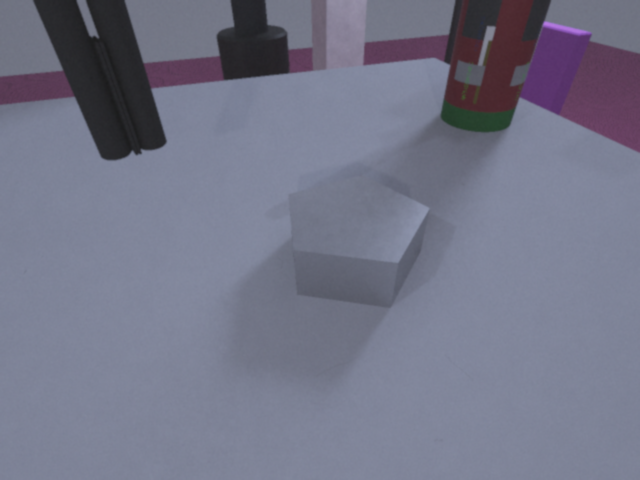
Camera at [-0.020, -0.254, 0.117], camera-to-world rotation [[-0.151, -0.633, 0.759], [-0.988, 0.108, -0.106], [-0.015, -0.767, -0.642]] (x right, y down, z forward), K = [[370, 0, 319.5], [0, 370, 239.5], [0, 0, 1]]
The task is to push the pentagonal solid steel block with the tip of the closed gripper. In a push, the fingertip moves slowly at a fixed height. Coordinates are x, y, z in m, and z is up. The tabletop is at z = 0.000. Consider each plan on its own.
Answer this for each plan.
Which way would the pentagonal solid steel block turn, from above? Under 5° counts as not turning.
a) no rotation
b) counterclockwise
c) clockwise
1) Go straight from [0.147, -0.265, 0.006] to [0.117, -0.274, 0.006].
b
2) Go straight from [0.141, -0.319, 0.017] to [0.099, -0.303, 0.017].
c
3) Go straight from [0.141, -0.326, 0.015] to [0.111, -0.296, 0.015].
a
